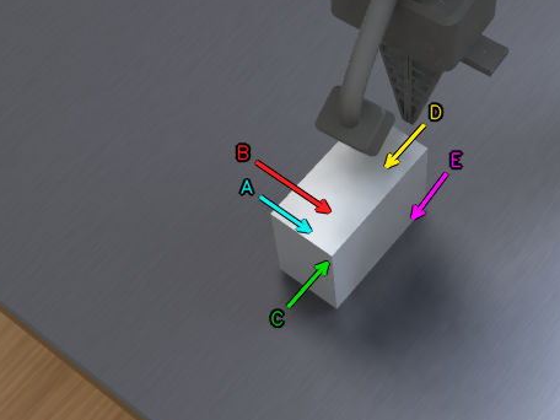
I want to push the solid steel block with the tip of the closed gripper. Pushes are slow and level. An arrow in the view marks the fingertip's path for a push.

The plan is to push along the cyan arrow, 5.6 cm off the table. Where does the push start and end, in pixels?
From [261, 197] to [309, 230]

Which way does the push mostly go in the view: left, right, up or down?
right

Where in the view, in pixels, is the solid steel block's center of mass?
[352, 210]

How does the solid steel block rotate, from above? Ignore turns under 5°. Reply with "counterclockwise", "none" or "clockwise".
counterclockwise
